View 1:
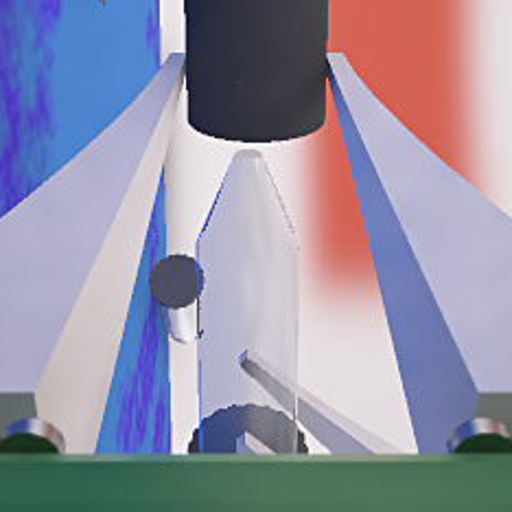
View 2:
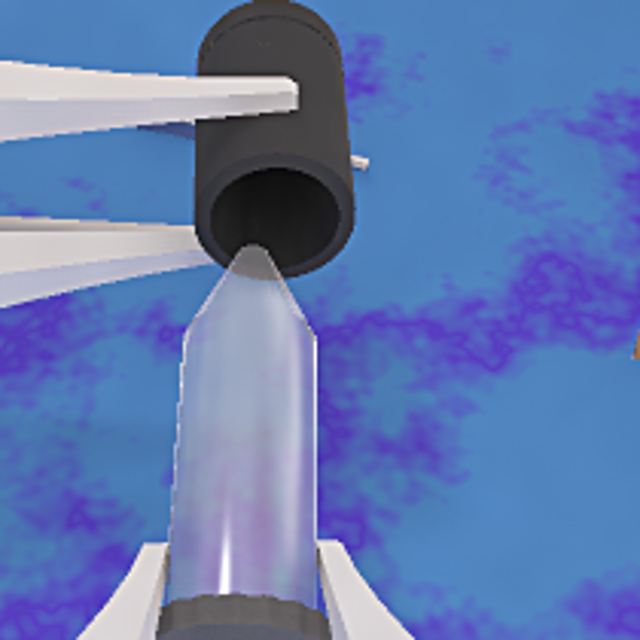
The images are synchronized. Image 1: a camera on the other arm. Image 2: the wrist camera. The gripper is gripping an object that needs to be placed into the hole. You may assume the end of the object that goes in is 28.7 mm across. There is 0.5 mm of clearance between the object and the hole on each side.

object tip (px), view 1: [248, 153]
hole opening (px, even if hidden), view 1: [256, 117]
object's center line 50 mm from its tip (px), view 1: [248, 321]
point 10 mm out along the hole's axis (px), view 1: [256, 151]
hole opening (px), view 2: [274, 221]
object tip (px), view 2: [253, 257]
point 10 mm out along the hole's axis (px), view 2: [275, 254]
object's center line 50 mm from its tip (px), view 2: [246, 442]
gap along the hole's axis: 8.5 mm
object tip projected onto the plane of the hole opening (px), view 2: [252, 229]
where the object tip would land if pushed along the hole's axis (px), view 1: [248, 123]
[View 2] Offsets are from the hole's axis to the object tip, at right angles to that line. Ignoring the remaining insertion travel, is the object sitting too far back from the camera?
Yes.
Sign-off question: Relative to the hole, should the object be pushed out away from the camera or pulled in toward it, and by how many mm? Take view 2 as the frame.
In toward the camera, 2.0 mm
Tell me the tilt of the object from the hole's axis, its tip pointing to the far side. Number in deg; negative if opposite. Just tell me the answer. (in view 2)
0
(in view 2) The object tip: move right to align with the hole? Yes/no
yes
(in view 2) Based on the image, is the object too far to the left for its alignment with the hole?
Yes
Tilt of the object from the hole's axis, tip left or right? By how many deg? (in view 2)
right, 2°
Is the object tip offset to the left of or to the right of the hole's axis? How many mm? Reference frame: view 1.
left, 2.2 mm
